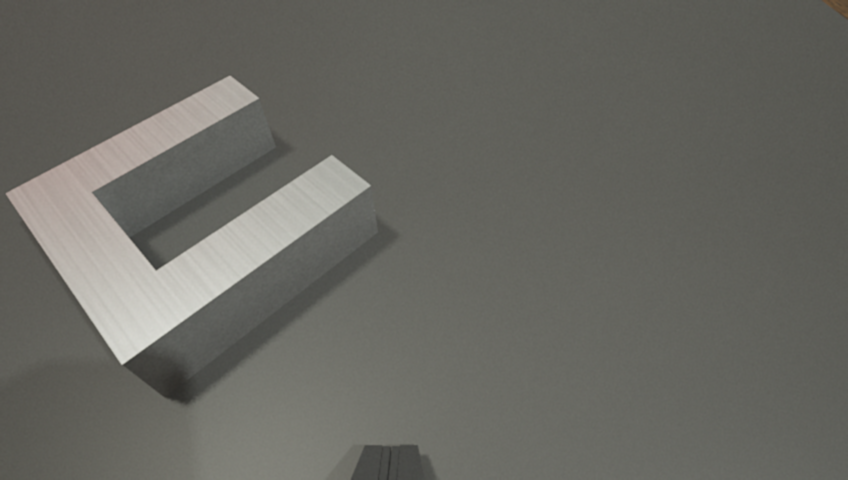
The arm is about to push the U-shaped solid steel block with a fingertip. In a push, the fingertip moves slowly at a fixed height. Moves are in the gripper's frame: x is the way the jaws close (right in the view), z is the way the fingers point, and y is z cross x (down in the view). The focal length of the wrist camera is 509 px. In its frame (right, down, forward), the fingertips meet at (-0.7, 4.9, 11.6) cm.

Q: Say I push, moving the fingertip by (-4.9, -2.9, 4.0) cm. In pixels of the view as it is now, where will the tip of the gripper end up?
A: (227, 272)

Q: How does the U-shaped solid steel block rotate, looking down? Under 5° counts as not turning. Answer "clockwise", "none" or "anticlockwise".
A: none

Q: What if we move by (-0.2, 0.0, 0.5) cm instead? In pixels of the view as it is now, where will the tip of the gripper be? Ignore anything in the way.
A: (385, 439)

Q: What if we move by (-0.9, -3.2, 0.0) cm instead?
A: (344, 331)
